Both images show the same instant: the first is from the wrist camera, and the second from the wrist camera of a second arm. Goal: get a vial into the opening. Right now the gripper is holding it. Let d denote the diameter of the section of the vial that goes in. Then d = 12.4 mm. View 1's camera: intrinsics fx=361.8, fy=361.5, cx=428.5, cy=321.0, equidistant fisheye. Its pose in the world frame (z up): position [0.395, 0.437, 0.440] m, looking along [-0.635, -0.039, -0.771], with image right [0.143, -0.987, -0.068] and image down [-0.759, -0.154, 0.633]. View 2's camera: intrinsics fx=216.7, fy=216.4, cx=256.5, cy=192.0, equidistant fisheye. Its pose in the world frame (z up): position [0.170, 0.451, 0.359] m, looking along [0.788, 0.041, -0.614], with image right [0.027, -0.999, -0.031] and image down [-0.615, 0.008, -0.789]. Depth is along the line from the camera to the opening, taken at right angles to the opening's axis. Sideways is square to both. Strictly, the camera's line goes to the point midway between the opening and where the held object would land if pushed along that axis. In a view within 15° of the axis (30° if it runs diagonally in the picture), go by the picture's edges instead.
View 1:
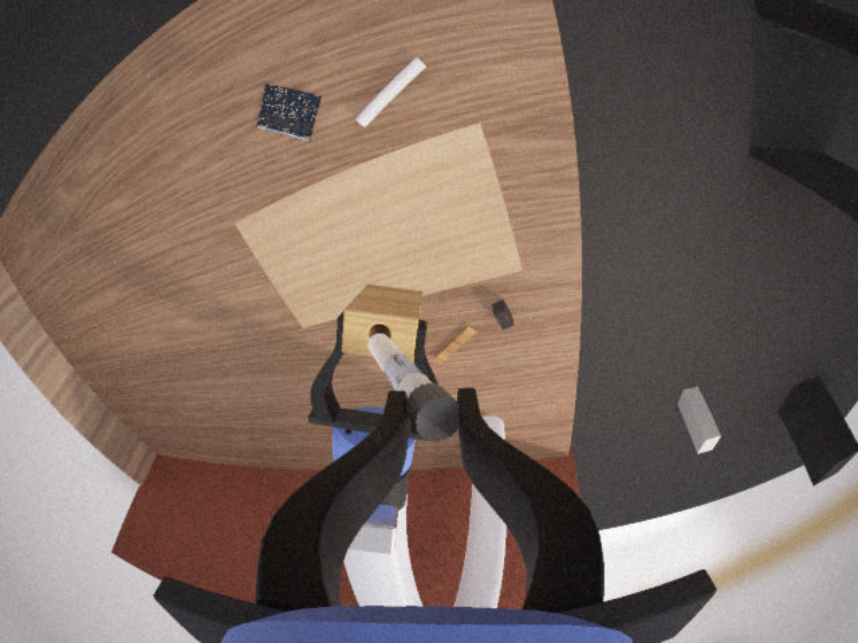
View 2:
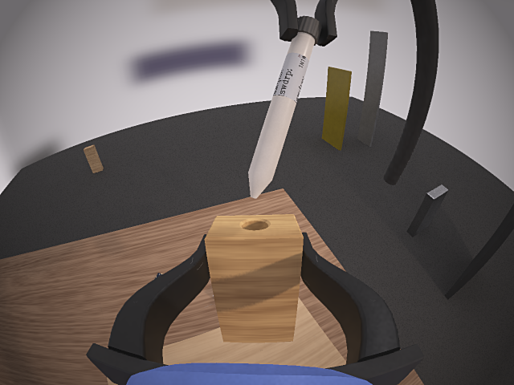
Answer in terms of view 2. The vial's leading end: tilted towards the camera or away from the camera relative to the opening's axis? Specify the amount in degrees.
towards, 7°

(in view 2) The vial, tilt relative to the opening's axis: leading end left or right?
left

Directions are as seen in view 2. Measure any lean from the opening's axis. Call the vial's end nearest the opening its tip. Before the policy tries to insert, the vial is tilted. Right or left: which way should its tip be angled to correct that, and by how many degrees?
Right, 19 degrees

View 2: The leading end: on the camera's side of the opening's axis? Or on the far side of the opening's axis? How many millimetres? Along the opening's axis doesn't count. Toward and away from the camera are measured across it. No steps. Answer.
far side, 1.8 mm

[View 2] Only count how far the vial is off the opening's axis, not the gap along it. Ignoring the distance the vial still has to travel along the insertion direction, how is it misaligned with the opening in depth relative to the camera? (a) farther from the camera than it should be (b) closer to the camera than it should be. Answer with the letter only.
a
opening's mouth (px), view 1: x=379, y=335
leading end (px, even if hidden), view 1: x=375, y=339
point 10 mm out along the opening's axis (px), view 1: x=376, y=340
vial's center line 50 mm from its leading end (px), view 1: x=396, y=366
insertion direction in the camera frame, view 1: [0.02, -0.29, 0.96]
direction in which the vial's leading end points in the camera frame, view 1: [-0.32, -0.19, 0.93]
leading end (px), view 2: x=253, y=197
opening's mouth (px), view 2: x=255, y=223
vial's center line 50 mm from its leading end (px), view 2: x=283, y=103
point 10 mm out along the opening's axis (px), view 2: x=254, y=205
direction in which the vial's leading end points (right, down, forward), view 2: [-0.30, 0.95, 0.12]
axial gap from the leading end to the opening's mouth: 13.5 mm
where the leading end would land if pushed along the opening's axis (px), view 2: x=254, y=222
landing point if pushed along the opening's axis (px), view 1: x=379, y=332
